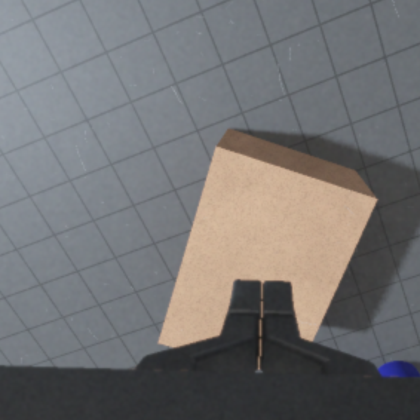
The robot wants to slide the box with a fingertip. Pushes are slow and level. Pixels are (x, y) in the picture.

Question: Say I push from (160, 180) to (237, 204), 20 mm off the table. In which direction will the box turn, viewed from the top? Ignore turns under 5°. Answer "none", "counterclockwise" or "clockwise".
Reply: clockwise
